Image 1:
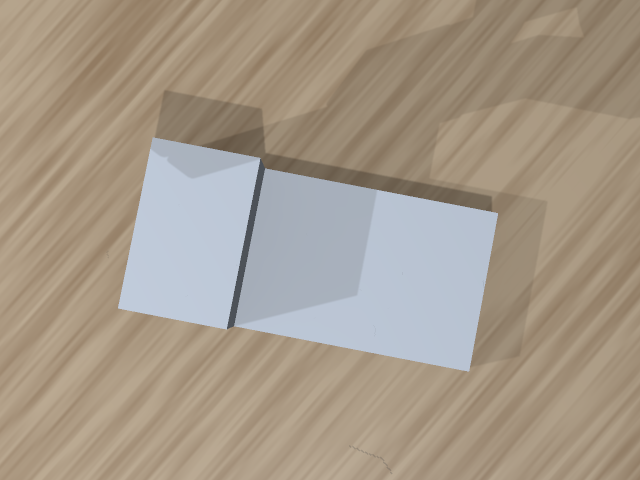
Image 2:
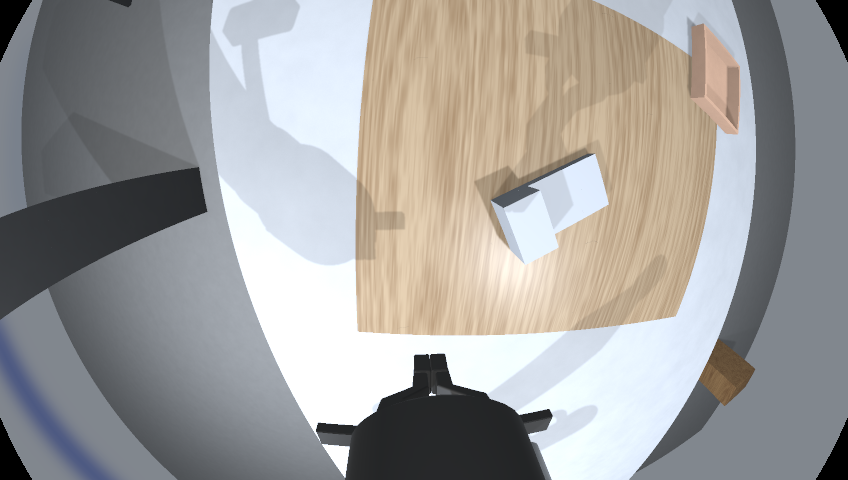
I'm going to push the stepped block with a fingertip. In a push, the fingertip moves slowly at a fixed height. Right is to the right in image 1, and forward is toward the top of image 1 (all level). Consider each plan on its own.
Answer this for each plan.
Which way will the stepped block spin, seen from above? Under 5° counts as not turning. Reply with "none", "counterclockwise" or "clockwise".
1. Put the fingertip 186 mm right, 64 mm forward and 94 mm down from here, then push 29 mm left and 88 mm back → clockwise
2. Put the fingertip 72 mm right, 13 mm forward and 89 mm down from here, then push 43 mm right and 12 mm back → none
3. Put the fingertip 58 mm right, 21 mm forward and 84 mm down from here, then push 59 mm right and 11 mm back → clockwise
